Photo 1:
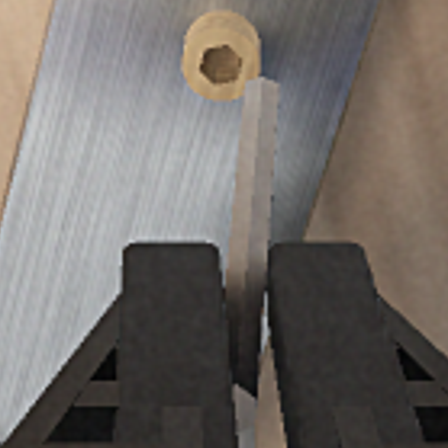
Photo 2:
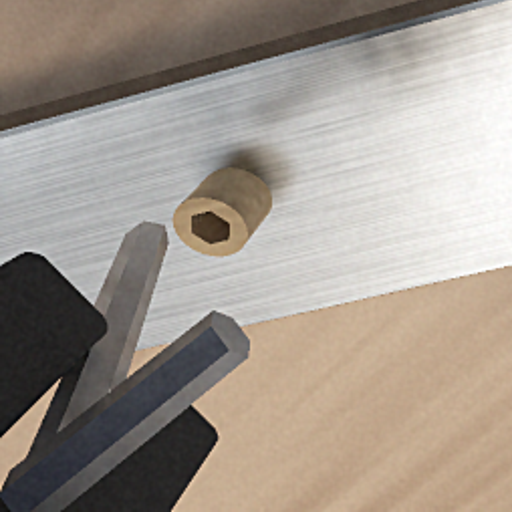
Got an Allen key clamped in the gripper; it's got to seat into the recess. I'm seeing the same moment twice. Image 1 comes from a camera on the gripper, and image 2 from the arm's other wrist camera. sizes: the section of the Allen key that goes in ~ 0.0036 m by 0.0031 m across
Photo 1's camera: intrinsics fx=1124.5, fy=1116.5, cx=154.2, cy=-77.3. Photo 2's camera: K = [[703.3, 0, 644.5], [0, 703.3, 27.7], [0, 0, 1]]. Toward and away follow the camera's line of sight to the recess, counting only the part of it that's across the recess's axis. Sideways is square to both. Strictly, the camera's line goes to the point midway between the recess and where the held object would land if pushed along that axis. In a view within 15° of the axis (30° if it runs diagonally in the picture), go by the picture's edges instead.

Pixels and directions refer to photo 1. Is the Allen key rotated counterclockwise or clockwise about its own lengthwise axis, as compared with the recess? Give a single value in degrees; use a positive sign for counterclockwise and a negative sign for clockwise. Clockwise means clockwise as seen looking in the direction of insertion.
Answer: 14
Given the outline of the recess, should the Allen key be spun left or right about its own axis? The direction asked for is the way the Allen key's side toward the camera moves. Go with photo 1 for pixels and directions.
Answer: right
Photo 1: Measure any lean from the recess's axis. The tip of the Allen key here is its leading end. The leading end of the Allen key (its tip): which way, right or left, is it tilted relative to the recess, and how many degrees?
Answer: Right, 4°
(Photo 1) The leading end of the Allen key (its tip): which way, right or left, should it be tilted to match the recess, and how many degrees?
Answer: Left, 4°
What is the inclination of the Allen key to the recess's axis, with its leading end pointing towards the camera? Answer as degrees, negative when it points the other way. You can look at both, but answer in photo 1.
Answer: 29
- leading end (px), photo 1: (262, 87)
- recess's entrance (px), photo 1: (220, 65)
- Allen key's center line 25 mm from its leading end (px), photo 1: (240, 344)
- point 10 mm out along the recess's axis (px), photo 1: (218, 106)
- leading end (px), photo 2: (147, 237)
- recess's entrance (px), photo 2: (210, 227)
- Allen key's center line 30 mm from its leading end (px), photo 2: (63, 461)
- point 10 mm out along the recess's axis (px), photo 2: (148, 299)
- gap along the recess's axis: 0.005 m
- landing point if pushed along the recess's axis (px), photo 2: (182, 201)
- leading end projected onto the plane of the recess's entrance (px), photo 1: (261, 65)
